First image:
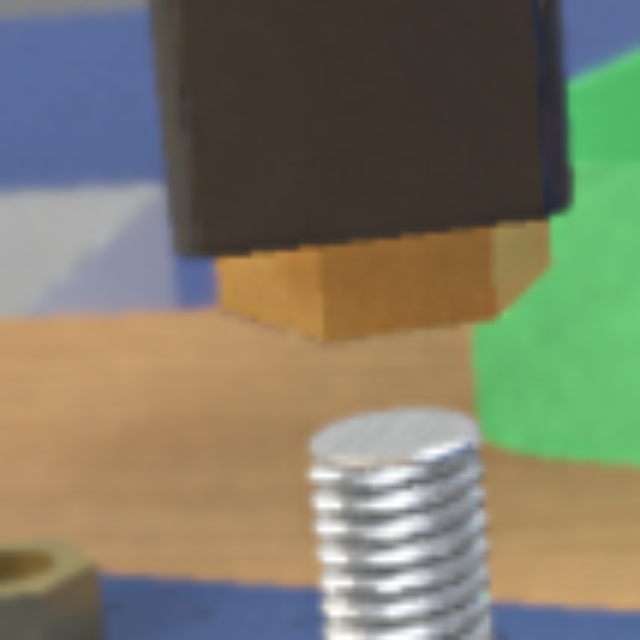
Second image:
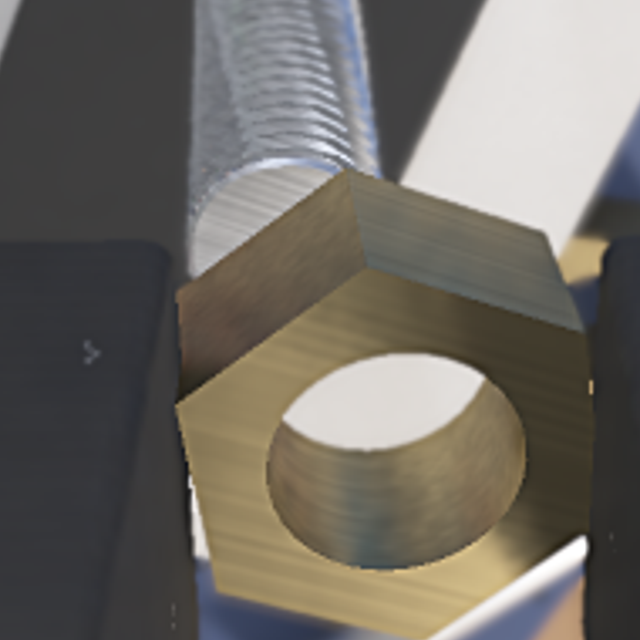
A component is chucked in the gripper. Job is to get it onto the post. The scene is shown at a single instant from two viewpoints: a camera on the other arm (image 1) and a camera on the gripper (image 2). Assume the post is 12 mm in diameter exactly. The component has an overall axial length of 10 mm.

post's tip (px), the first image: (394, 433)
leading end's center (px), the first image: (385, 293)
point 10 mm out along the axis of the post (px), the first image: (383, 290)
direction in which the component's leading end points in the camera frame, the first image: [0.13, 0.88, 0.46]
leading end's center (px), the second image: (374, 350)
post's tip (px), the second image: (288, 249)
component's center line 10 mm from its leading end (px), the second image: (396, 463)
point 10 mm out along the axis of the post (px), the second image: (292, 345)
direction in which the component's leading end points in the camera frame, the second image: [-0.14, -0.45, 0.88]
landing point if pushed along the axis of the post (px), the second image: (362, 245)
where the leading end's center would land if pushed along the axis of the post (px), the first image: (397, 450)

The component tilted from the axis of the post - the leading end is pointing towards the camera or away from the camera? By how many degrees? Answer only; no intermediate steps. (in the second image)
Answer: away, 1 degree

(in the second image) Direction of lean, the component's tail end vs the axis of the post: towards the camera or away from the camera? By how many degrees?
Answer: towards, 1 degree

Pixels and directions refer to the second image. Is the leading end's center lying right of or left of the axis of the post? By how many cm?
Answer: right, 0.42 cm
